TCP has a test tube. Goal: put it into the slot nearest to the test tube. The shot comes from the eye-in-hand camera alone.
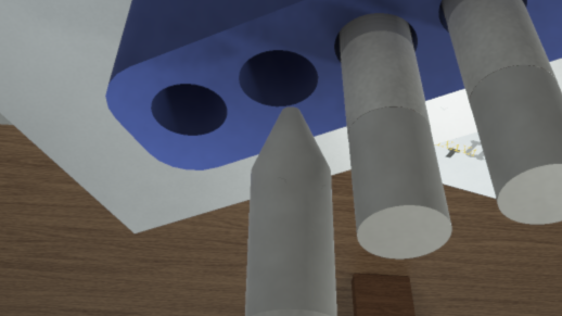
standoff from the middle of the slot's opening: 10.4 mm
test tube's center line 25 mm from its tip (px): (291, 270)
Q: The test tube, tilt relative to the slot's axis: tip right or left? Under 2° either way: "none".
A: none
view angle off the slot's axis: 45°
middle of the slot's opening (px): (278, 79)
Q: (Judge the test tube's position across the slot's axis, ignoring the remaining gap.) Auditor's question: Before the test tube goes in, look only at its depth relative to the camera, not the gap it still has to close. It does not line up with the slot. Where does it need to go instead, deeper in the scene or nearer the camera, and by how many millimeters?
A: Deeper in the scene, 3.1 mm
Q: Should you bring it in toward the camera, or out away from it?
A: Out away from it
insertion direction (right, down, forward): [0.00, -0.65, 0.76]
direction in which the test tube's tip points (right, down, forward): [0.01, -0.77, 0.64]
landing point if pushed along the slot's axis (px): (290, 66)
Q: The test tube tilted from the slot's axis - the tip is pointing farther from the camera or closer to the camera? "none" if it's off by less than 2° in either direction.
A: closer
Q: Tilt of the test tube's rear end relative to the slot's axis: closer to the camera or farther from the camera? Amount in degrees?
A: farther, 10°
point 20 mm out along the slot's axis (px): (277, 173)
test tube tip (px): (290, 111)
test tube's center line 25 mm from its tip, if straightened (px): (291, 255)
